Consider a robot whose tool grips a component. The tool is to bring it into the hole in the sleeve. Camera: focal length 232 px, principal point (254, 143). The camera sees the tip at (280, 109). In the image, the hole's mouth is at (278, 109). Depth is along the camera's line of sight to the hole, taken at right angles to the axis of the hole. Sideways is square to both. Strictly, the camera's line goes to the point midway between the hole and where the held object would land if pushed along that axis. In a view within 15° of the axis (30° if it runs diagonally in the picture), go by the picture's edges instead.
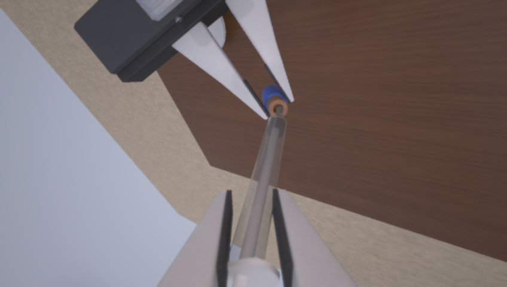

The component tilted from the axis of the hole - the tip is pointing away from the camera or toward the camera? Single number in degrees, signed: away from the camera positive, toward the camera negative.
-5
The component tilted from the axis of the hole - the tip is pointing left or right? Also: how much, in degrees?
Right, 17°
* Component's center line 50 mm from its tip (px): (267, 168)
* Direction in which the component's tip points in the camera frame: [0.19, -0.57, 0.80]
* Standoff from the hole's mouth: 8.2 mm
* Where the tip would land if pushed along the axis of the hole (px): (278, 105)
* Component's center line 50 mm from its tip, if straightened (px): (298, 144)
